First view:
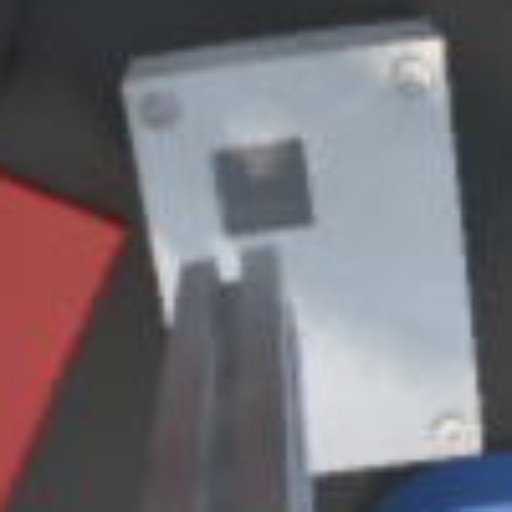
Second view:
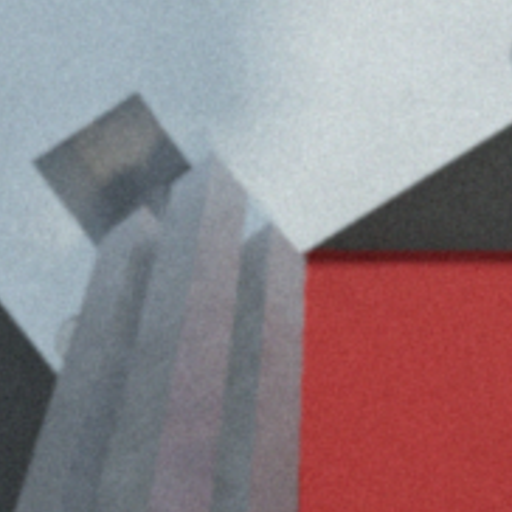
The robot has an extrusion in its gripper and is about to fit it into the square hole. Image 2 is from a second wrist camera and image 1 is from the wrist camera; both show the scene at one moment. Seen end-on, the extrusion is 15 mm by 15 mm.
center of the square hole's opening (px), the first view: (262, 188)
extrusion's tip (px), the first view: (240, 299)
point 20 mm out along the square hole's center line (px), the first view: (262, 224)
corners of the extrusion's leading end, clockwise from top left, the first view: (180, 265), (277, 243), (299, 333), (204, 354)
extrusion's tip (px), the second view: (204, 247)
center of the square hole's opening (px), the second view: (121, 178)
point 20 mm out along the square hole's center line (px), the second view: (106, 238)
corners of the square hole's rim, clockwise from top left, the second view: (30, 161), (137, 91), (213, 195), (107, 263)
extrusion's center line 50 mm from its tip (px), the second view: (163, 484)
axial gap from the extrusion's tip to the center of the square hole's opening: 25.9 mm
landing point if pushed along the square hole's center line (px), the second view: (212, 168)
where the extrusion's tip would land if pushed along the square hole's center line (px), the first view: (241, 246)
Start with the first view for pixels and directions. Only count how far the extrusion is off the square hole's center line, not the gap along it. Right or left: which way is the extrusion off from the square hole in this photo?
It's off to the left.
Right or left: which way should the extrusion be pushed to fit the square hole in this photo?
It should be pushed to the right.
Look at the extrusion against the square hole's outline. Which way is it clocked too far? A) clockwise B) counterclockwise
B
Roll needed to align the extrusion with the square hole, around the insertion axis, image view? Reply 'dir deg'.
cw 5
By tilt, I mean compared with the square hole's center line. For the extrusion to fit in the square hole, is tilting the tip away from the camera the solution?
No
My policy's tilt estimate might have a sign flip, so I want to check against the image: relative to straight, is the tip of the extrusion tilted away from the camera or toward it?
The tip is tilted away from the camera.
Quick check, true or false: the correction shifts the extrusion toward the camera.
True
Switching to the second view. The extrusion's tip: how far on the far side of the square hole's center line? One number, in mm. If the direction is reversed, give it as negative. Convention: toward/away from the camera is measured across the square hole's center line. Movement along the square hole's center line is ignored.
-3.3
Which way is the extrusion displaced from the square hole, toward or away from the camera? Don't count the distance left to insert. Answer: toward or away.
toward
